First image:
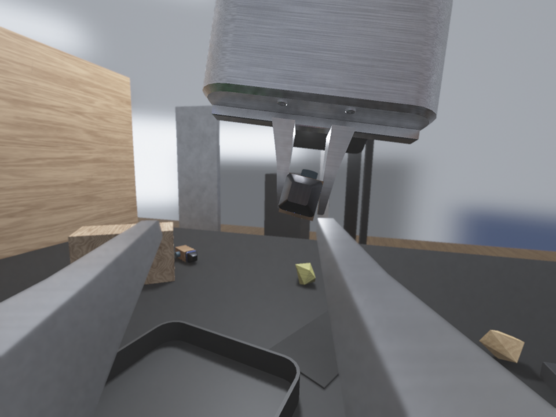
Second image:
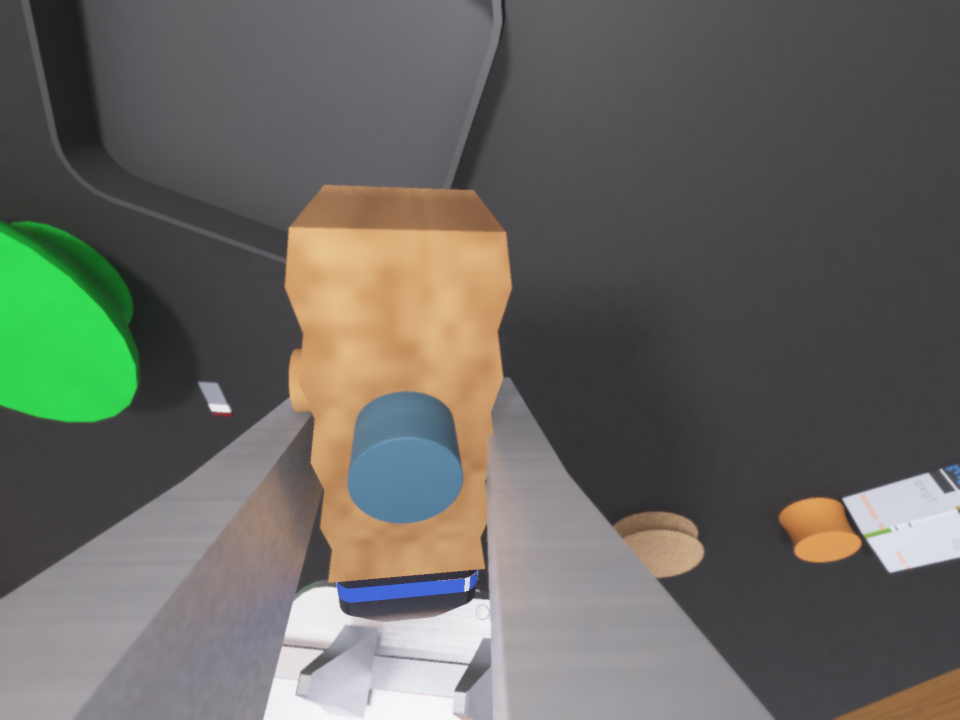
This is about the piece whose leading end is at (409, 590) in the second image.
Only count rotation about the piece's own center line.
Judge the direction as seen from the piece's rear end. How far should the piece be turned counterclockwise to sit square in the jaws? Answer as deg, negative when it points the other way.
-7
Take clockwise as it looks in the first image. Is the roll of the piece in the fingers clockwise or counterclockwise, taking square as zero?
Clockwise
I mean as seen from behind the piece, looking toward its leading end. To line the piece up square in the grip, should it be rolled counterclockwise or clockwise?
Clockwise
